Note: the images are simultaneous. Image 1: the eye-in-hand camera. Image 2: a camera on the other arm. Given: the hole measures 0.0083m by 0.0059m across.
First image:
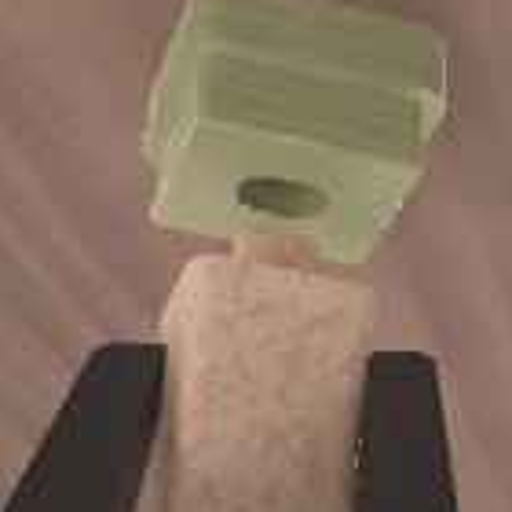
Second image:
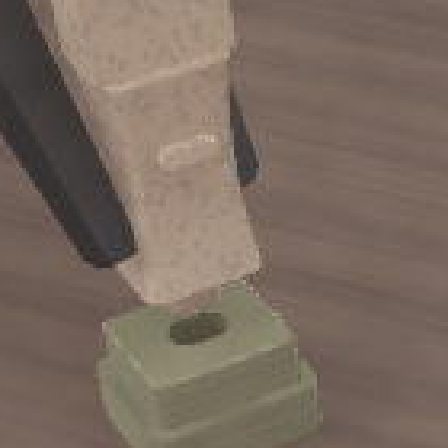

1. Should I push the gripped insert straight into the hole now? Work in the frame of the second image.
Yes. It's lined up and straight, so guide it straight in.
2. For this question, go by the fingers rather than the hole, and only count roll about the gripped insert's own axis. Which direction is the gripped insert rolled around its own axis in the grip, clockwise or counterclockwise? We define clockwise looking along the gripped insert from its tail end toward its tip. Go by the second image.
clockwise
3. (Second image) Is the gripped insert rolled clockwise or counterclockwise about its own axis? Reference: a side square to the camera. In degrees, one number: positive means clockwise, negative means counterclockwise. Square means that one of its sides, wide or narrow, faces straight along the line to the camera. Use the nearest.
-19
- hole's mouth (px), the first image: (281, 198)
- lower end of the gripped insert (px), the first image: (276, 244)
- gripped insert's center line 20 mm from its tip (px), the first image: (249, 493)
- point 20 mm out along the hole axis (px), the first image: (255, 433)
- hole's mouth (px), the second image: (198, 328)
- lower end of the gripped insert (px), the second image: (193, 300)
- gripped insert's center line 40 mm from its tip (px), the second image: (141, 7)
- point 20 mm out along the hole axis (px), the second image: (174, 193)
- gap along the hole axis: 4.3 mm
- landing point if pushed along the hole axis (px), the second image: (198, 328)
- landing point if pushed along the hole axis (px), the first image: (281, 198)
